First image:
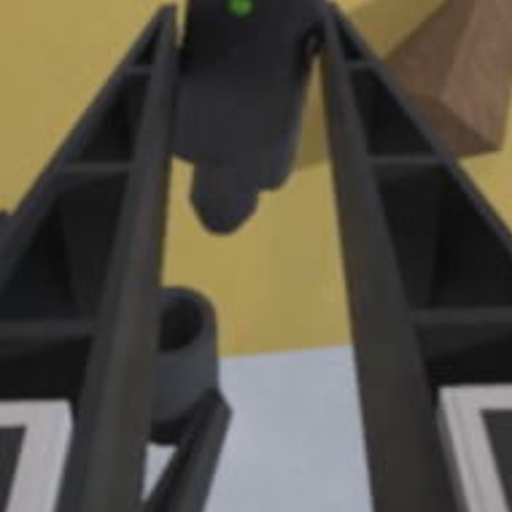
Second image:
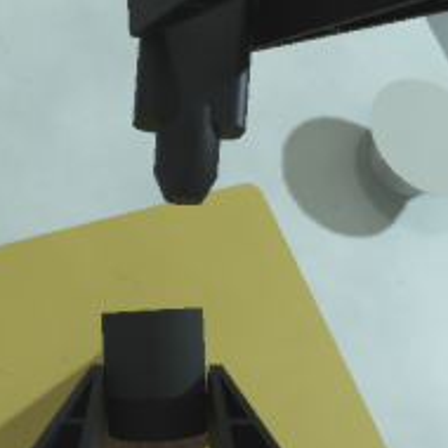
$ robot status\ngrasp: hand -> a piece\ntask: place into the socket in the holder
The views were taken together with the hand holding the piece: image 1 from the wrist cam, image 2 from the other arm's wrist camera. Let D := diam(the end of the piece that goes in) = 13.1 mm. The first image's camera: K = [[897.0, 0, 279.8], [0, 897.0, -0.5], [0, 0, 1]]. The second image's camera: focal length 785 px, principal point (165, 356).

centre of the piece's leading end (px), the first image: (220, 221)
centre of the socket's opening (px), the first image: (166, 322)
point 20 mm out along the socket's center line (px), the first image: (160, 244)
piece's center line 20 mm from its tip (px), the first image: (234, 135)
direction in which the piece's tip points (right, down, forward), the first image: [-0.15, 0.88, 0.44]
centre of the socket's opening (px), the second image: (151, 310)
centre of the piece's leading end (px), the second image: (183, 201)
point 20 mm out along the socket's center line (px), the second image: (146, 206)
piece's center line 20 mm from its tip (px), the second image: (190, 103)
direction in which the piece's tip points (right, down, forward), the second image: [-0.07, 1.00, -0.01]
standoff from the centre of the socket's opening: 22 mm
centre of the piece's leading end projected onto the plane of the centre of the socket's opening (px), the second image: (188, 307)
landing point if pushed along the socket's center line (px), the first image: (223, 305)
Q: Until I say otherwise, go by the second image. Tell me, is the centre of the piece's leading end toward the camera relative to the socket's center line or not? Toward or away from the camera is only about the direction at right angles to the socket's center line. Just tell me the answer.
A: no
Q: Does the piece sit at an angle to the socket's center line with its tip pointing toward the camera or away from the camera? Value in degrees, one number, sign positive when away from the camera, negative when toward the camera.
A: -5
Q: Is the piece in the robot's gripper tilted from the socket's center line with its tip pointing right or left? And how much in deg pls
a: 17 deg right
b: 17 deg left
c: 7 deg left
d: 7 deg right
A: c
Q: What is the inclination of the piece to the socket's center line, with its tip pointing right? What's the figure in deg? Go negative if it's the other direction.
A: -7
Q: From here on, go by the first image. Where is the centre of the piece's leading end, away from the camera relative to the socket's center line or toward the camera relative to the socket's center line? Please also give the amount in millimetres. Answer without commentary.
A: 3 mm away
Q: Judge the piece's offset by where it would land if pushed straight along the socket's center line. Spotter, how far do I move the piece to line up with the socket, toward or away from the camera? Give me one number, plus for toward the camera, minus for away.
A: +3 mm
